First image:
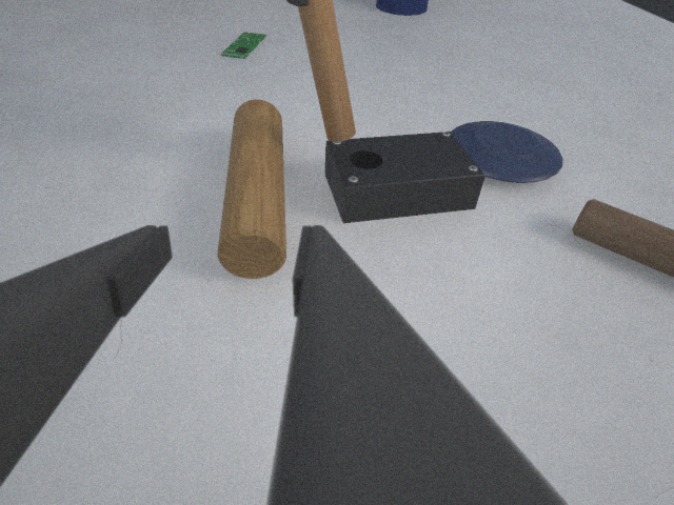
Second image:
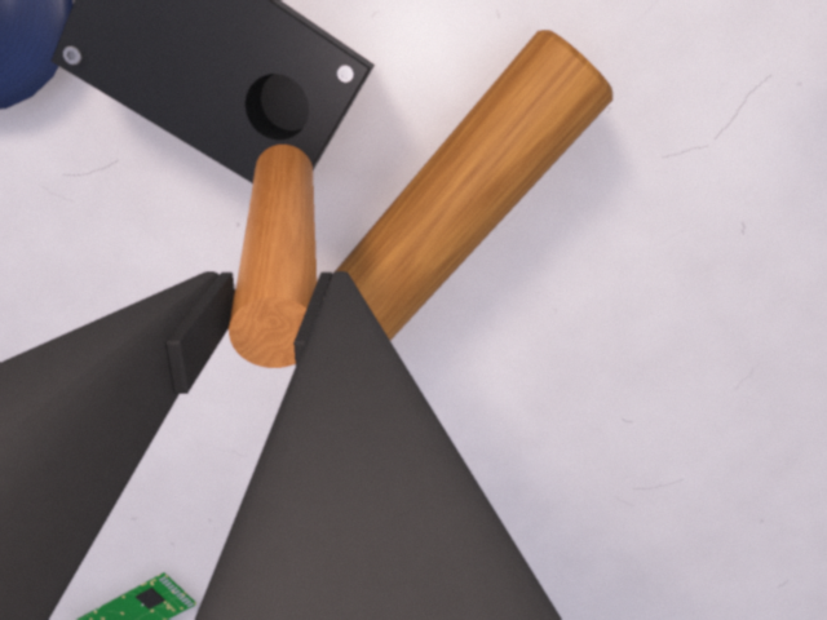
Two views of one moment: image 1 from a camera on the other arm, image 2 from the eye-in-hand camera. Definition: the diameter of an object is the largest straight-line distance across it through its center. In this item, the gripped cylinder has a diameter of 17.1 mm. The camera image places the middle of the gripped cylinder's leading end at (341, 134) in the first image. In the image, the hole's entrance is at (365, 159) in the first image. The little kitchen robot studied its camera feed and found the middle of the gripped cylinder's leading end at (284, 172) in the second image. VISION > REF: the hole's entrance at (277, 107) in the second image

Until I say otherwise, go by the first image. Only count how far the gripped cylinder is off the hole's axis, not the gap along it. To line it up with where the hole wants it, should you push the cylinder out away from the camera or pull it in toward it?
Pull in
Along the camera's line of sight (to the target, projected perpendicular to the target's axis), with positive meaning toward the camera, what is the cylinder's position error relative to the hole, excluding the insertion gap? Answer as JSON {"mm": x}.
{"mm": -9.4}
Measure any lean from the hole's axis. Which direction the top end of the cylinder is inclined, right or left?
It is inclined to the left.
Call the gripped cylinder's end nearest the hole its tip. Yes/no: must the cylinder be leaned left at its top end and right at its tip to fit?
no
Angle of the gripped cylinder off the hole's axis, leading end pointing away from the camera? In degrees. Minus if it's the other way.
-1
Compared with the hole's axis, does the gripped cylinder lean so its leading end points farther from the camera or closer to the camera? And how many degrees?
Closer, 1°
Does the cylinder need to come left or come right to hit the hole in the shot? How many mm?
Right, 15.3 mm
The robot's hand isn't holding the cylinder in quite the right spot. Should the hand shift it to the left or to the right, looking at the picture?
It should shift it to the right.
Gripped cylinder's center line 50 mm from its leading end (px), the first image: (323, 45)
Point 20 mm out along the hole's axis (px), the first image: (369, 128)
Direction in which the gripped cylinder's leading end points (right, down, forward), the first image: [0.19, 0.74, 0.65]
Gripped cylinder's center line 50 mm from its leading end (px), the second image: (279, 250)
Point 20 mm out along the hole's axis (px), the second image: (262, 115)
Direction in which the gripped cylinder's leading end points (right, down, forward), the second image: [-0.14, -0.55, 0.82]
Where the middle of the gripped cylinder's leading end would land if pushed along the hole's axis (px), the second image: (290, 166)
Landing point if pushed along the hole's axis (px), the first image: (340, 149)
